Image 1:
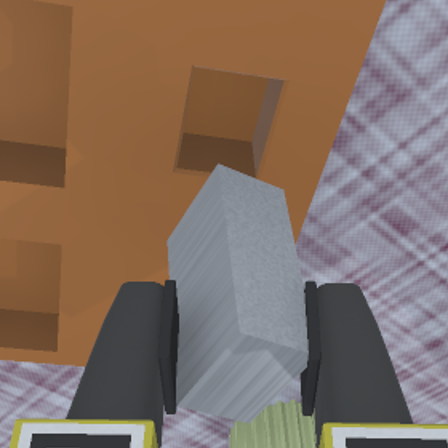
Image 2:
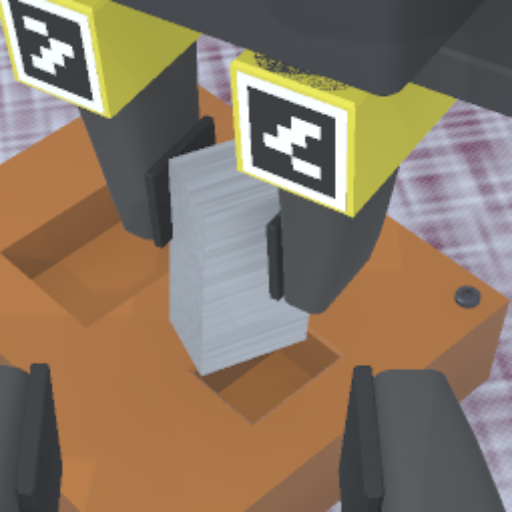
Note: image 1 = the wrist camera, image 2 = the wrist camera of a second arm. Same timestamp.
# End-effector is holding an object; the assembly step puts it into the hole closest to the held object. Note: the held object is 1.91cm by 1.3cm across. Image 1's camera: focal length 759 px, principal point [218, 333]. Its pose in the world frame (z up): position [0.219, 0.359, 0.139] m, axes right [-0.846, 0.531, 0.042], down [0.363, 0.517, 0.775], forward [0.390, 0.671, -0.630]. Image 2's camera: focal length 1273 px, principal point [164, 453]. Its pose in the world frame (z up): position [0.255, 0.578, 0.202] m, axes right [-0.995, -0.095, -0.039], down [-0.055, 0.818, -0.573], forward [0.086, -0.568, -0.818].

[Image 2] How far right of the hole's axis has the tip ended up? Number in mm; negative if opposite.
-5

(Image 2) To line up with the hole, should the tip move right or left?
right

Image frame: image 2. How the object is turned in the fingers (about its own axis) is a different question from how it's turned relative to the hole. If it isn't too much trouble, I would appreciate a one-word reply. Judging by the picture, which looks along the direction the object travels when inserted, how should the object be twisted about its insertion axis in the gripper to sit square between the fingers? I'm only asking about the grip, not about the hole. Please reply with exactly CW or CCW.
CCW

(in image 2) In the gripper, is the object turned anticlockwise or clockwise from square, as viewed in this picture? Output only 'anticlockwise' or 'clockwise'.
clockwise

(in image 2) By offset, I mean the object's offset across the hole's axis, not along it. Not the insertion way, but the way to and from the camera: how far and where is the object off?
5 mm too close to the camera

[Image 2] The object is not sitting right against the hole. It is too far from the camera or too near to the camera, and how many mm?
Too near to the camera, by 5 mm.

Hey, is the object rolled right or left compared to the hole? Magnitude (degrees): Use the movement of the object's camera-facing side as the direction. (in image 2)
18° left

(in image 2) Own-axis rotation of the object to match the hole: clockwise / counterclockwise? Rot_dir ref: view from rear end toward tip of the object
counterclockwise

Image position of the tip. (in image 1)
[223, 215]

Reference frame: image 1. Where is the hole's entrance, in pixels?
[227, 128]

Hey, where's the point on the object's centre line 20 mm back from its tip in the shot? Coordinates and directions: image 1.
[234, 299]

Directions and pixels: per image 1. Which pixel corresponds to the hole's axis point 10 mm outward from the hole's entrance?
[230, 163]

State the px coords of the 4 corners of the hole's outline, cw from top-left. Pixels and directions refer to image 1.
[195, 69], [284, 82], [256, 180], [176, 170]

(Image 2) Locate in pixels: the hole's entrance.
[267, 362]

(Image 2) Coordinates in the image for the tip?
[237, 329]

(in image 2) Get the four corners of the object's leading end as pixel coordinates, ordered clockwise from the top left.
[169, 320], [271, 285], [305, 339], [201, 376]

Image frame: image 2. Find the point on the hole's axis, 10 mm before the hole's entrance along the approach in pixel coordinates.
[268, 325]

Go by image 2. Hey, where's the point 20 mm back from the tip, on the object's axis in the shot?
[242, 247]

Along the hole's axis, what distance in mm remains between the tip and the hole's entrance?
15 mm

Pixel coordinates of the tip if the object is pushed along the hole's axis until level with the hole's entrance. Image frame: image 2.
[236, 385]

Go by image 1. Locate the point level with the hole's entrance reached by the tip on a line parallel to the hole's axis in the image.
[220, 161]

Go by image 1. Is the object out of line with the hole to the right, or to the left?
left

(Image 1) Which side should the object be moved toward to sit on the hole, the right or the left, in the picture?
right

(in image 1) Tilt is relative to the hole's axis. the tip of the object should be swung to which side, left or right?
right

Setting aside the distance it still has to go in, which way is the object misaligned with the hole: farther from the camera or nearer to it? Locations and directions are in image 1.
Farther

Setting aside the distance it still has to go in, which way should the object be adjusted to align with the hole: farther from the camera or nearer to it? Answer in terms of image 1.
Nearer
